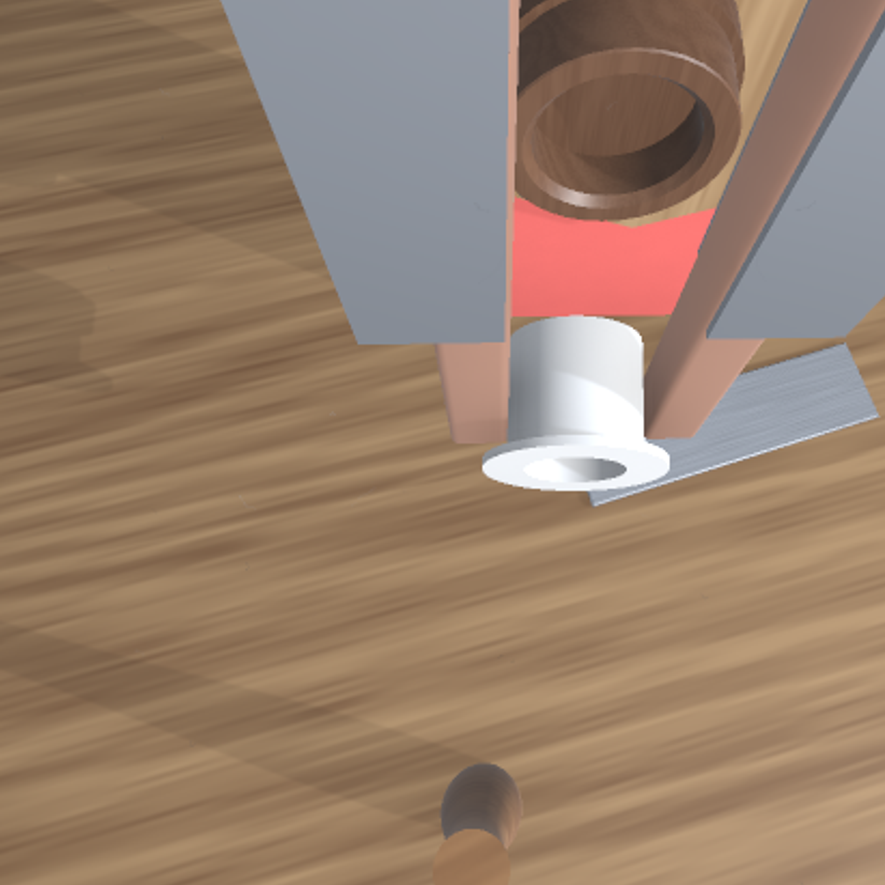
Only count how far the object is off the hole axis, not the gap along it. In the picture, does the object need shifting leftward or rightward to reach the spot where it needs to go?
It needs shifting rightward.

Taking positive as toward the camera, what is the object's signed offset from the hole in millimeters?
-21.4 mm

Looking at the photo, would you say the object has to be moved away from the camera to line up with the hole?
No

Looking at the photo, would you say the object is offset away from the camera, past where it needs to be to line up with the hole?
Yes

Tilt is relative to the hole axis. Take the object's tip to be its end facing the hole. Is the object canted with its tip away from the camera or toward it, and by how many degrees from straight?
Tip toward the camera, 2°

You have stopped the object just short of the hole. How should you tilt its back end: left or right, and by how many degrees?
Right, 3°

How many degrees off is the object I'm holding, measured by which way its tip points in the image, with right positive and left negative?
3°
